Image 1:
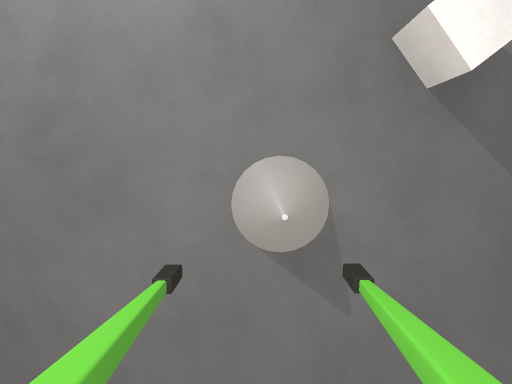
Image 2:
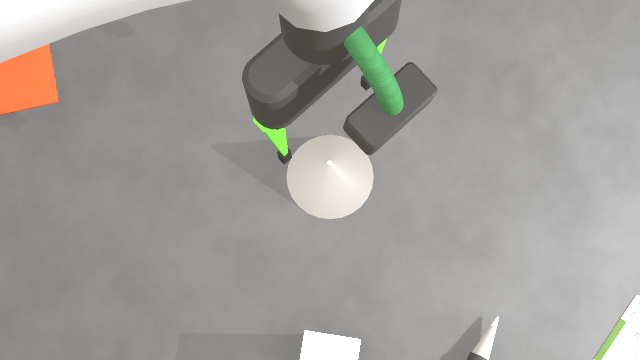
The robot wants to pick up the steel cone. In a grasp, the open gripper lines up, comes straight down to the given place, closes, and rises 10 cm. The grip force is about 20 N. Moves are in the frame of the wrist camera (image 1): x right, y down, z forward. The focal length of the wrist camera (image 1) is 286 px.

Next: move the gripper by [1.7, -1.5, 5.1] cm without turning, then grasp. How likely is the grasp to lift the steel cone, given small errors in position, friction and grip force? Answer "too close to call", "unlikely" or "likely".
unlikely

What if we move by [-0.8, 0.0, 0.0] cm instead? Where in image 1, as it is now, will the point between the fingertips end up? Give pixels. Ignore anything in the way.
[245, 270]

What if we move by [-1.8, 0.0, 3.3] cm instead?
[231, 255]

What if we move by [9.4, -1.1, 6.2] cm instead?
[392, 230]

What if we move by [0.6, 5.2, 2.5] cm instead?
[270, 348]
